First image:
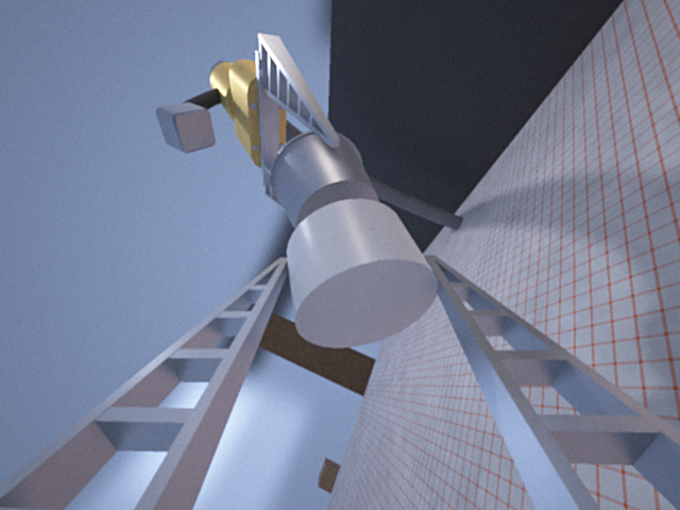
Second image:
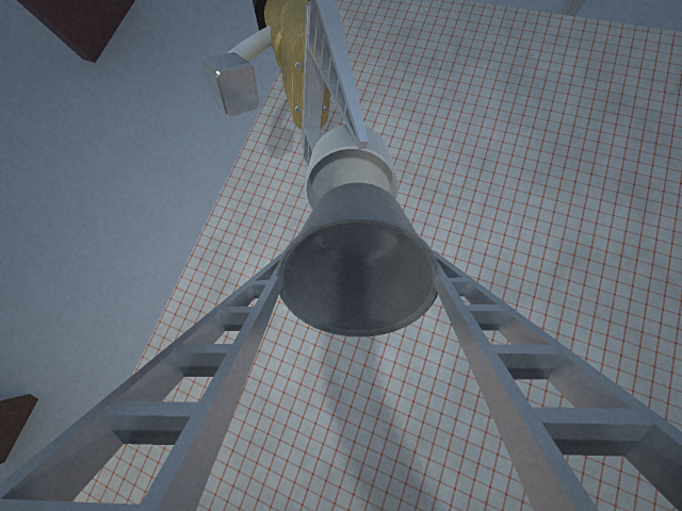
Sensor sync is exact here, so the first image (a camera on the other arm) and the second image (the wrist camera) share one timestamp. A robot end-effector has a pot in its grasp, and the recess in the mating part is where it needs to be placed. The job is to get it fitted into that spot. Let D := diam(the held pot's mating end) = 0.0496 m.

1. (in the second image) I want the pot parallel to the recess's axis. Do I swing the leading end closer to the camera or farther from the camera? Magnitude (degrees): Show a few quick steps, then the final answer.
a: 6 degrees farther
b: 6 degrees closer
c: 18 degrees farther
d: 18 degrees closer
If it were straight, the pot would be seen about 38° from end-on
It's seen about 32° from end-on
Its rear end leans 38 - 32 = 6° closer to the camera, so its leading end points farther from the camera
Answer: b
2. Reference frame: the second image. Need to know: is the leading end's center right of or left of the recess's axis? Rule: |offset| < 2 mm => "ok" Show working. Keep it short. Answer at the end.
Leading end at (356, 226), recess at (350, 193)
Gap along the axis ≈ 28.5 mm
Pushed straight in, it lands at (356, 198)
Its miss has a component of 5.4 px right
Scale that way ≈ 1.64 px/mm
Offset = 5.4 / 1.64 = 3.3 mm
Answer: right
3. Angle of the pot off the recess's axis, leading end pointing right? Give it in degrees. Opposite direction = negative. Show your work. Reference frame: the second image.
Leading end at (356, 226)
30 mm back along its center line: (356, 262)
If it were straight, that would be at (357, 267)
The difference has a component of 1.0 px left
At about 2.23 px/mm, that's 1.0 / 2.23 = 0.4 mm
Its rear end leans asin(0.4 / 30) = 1° that way, so its leading end points right
Answer: 1
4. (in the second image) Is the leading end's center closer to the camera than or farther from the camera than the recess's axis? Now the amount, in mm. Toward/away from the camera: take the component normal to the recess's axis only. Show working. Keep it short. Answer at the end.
The second image: leading end at (356, 226), recess at (350, 193)
The first image: leading end at (339, 219), recess at (347, 250)
Let g be the gap along the axis, d the offset away from the second image's camera, and s the offset to the right in the second image
s ≈ 3.3 mm
In the second image it looks 17.4 mm out along the axis: 0.51 g + 0.86 d - 0.02 s = 17.4
In the first image it looks 17.5 mm out along the axis: 0.72 g - 0.28 d - 0.63 s = 17.5
Solving: g = 28.5 mm, d = 3.4 mm
Answer: farther, 3.4 mm
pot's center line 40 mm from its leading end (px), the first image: (320, 183)
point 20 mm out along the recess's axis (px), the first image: (337, 224)
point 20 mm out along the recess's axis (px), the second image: (350, 212)
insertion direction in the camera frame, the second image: [0.03, -0.69, 0.72]
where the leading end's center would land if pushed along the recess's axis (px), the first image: (352, 254)
